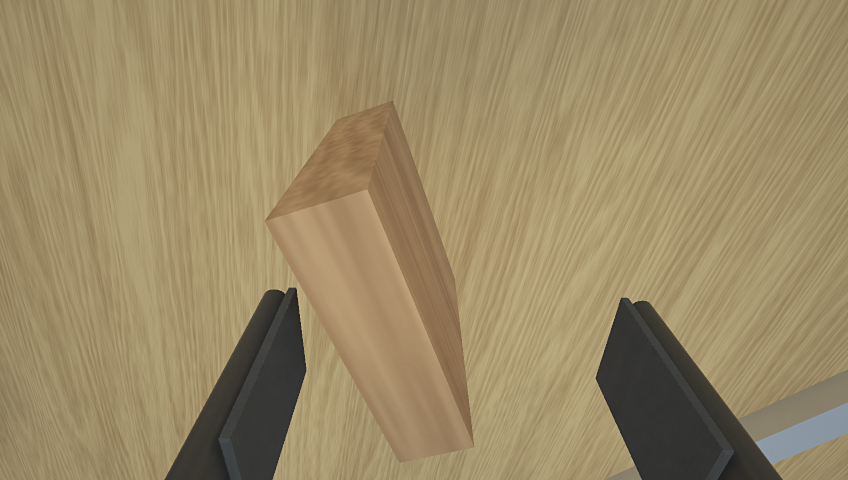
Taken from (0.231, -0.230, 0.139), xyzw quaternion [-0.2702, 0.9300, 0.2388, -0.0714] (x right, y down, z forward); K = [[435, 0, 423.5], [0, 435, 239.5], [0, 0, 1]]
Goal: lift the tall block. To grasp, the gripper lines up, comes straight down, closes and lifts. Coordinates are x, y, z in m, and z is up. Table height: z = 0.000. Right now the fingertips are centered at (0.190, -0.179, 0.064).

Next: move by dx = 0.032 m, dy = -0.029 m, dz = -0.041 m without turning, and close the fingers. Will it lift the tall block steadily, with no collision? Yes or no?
Yes

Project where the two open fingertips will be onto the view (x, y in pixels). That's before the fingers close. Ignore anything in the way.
(274, 100) and (537, 111)

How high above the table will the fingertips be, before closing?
0.024 m

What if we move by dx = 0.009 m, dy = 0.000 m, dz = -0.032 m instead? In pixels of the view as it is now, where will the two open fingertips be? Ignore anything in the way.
(300, 241) and (541, 249)

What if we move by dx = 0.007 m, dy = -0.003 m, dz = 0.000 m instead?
(280, 308) and (594, 317)

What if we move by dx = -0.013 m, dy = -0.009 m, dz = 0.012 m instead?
(369, 366) and (708, 375)

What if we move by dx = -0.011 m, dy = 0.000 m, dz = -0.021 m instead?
(359, 296) and (608, 303)

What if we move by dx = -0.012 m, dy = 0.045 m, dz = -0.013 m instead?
(286, 416) and (513, 422)

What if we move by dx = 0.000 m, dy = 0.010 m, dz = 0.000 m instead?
(283, 359) and (575, 367)
